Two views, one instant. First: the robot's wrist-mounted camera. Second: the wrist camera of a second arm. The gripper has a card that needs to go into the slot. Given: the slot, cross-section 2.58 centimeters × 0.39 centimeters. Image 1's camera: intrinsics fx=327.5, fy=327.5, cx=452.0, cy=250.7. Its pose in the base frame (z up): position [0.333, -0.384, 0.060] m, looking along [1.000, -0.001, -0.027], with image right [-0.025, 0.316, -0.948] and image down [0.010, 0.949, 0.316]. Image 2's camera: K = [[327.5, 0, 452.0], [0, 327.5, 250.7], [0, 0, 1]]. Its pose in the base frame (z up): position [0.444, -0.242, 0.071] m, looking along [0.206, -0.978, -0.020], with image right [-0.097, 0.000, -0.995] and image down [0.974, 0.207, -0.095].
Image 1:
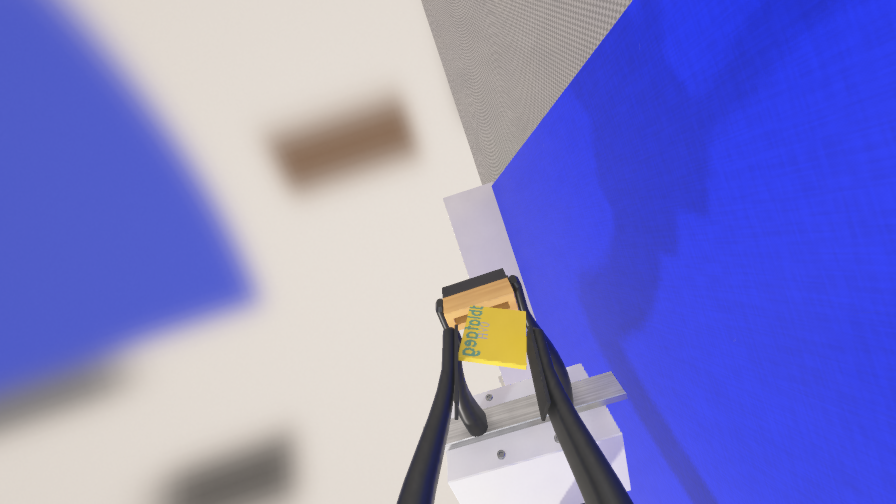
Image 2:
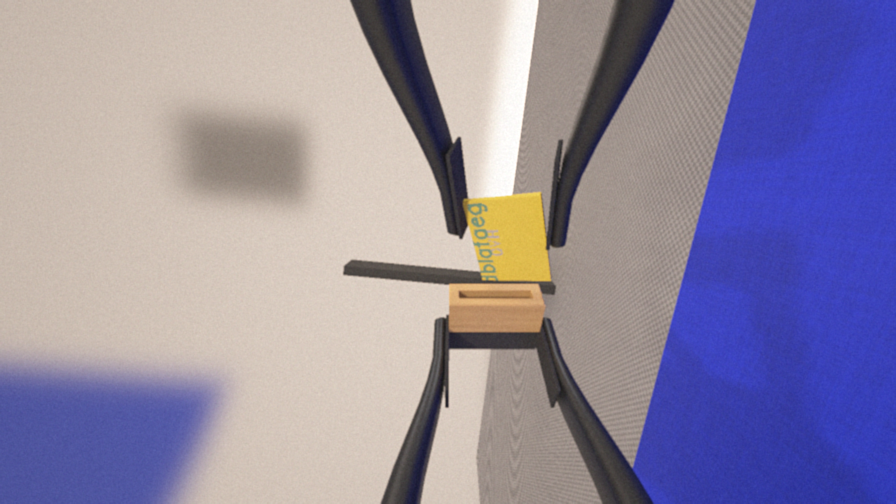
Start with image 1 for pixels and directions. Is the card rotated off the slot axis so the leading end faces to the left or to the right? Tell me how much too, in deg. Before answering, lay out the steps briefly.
Leading end at (497, 310)
30 mm back along its center line: (491, 359)
If it were straight, that would be at (514, 358)
The difference has a component of 21.3 px to the left
At about 2.83 px/mm, that's 21.3 / 2.83 = 7.5 mm
Its rear end leans asin(7.5 / 30) = 14° that way, so its leading end points to the right
Final answer: 14° right

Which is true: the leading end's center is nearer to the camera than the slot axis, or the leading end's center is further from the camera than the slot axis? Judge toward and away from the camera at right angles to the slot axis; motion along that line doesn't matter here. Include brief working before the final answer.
Image 1: leading end at (497, 310), slot at (482, 313)
Image 2: leading end at (515, 279), slot at (495, 293)
Let g be the gap along the axis, d the offset away from image 1's camera, and s the offset to the right in image 1
s ≈ 7.0 mm
In image 1 it looks 0.1 mm out along the axis: 0.59 g + 0.8 d - 0.03 s = 0.1
In image 2 it looks 6.1 mm out along the axis: 0.73 g - 0.68 d + 0.1 s = 6.1
Solving: g = 4.6 mm, d = -3.0 mm
Final answer: Nearer

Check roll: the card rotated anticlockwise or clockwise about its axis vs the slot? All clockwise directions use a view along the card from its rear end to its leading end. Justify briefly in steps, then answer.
Across its leading end, its midline runs from (470, 306) to (525, 313)
Matched to the slot, that would run from (471, 314) to (524, 305)
So it's rolled about 19° clockwise
Final answer: Clockwise

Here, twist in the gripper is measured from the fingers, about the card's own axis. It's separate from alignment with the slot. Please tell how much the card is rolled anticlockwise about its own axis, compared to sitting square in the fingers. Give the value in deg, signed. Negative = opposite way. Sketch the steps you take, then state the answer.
Across its leading end, its midline runs from (470, 306) to (525, 313)
Square in the fingers, that would run from (470, 306) to (525, 313)
So it's rolled about 0°
Final answer: 0

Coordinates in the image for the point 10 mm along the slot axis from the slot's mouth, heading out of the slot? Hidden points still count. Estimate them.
(485, 327)

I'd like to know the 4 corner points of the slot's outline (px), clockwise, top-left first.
(453, 318), (508, 301), (510, 308), (456, 325)

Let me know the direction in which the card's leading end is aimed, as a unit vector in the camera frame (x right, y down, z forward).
[0.19, -0.42, 0.89]

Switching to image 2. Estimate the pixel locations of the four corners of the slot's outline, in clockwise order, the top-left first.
(459, 290), (531, 290), (533, 297), (459, 297)

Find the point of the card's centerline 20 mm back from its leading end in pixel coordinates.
(506, 230)

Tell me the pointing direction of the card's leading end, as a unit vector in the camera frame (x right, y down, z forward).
[0.25, 0.82, 0.52]

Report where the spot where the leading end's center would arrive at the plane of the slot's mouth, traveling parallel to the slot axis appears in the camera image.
(514, 288)

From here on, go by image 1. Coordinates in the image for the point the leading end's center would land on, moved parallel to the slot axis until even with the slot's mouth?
(495, 304)
